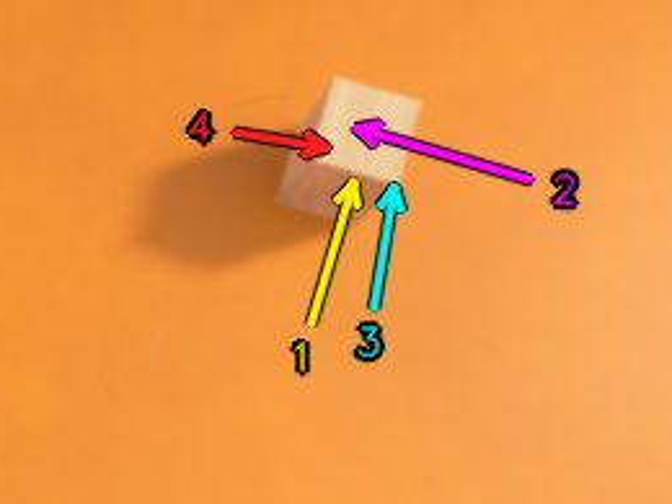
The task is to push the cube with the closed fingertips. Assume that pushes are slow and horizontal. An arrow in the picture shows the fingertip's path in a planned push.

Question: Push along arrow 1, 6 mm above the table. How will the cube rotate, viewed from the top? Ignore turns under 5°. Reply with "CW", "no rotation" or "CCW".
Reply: CCW
